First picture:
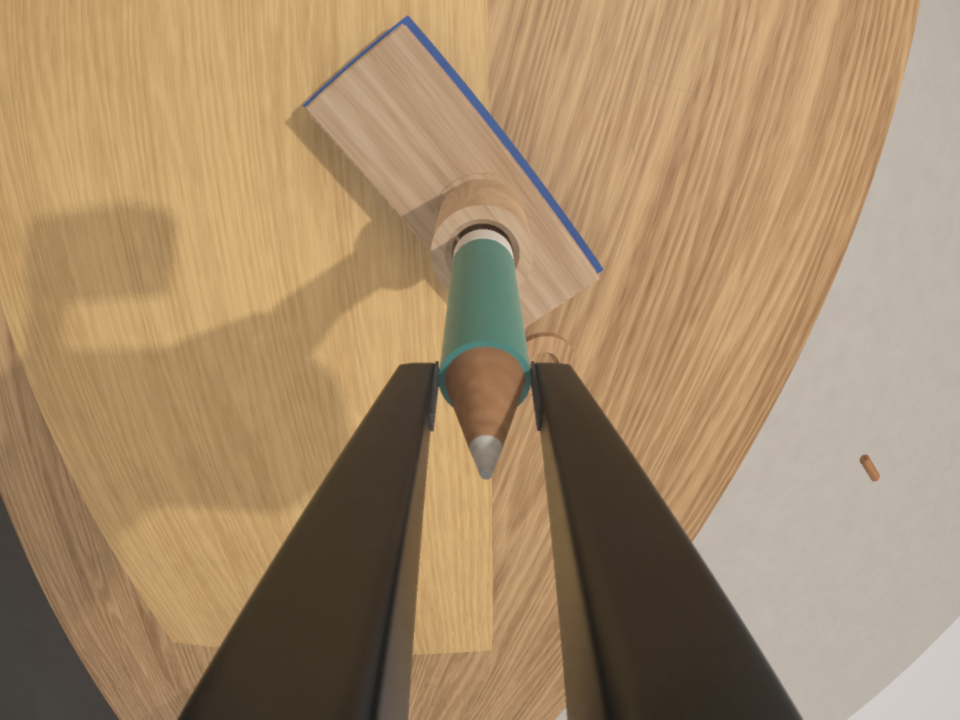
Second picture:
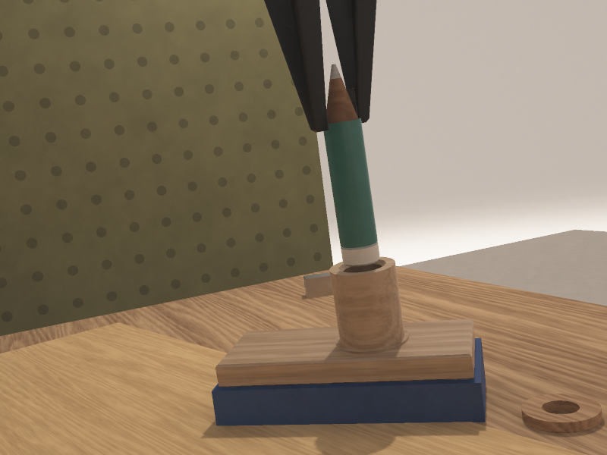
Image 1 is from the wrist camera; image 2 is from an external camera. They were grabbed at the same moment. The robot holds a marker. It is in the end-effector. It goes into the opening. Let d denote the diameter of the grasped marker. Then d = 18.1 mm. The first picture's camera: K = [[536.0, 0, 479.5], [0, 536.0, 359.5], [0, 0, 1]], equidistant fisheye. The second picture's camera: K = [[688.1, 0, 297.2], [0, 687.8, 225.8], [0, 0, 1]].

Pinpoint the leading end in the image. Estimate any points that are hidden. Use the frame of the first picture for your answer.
[483, 256]

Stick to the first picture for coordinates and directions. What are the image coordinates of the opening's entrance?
[482, 254]

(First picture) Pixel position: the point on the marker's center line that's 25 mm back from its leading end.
[483, 289]

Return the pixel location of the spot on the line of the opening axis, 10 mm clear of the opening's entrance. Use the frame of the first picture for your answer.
[482, 266]

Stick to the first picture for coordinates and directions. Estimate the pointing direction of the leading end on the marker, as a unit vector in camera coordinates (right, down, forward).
[0.00, -0.52, 0.85]

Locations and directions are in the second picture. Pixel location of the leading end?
[361, 261]

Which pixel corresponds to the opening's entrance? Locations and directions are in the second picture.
[362, 265]

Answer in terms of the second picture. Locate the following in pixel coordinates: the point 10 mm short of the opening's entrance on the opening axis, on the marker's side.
[359, 245]

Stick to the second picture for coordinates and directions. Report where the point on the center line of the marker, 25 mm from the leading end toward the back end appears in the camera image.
[354, 211]

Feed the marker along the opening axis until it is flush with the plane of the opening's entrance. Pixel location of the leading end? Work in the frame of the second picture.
[362, 265]

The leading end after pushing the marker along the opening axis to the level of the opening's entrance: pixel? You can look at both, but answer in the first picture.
[483, 254]

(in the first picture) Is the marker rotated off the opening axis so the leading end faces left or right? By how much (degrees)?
0°

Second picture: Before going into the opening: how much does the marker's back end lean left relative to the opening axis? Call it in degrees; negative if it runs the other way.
0
